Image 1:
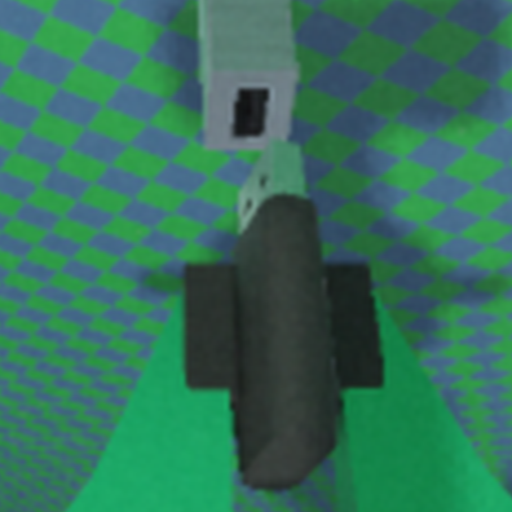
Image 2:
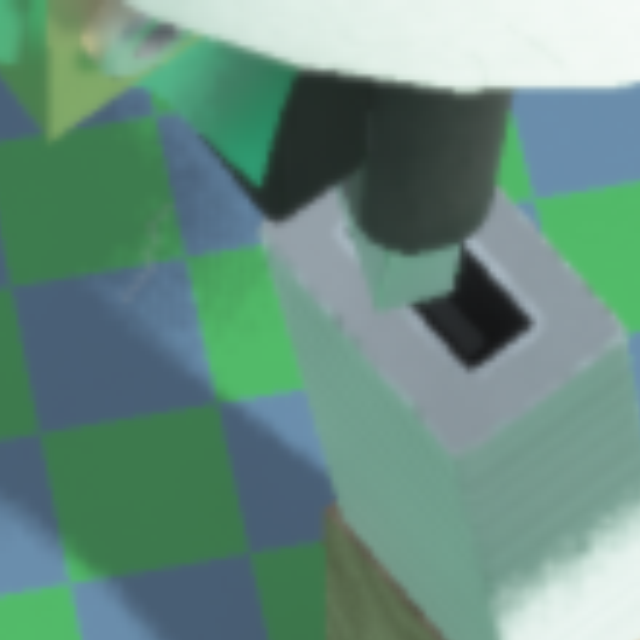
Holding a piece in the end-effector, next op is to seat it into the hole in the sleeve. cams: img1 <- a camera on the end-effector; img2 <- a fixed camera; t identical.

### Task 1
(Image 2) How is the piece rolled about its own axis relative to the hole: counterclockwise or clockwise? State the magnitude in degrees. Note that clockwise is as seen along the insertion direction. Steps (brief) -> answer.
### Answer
Across its leading end, its midline runs from (343, 216) to (421, 193)
Matched to the hole, that would run from (349, 227) to (414, 182)
So it's rolled about 19° clockwise
=> 19° clockwise

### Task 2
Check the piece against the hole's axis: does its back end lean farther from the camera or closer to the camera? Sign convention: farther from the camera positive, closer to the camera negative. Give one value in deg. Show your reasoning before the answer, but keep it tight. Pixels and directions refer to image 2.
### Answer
Leading end at (382, 204)
10 mm back along its center line: (392, 134)
If it were straight, that would be at (358, 107)
The difference has a component of 31.8 px closer to the camera
At about 16.1 px/mm, that's 31.8 / 16.1 = 2.0 mm
Its back end leans asin(2.0 / 10) = 12° that way, so its leading end points farther from the camera
=> -12

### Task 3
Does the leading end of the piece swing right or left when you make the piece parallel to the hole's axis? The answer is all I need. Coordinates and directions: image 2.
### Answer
right

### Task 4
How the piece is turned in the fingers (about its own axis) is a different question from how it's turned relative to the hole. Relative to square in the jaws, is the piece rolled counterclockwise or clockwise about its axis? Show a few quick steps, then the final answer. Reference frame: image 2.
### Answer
Across its leading end, its midline runs from (343, 216) to (421, 193)
Square in the fingers, that would run from (349, 227) to (414, 182)
So it's rolled about 19° clockwise
=> clockwise

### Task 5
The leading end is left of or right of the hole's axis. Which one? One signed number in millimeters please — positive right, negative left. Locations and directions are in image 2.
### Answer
-2.1
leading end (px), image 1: (268, 169)
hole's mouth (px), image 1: (249, 114)
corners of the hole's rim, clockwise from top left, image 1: (236, 89), (269, 88), (262, 137), (231, 137)
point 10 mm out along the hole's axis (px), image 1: (254, 171)
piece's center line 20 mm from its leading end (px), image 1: (276, 276)
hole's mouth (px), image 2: (439, 277)
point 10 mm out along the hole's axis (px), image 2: (417, 185)
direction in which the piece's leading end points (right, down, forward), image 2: [-0.01, 0.16, 0.99]
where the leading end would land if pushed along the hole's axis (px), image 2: (404, 291)
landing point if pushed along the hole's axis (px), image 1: (263, 116)
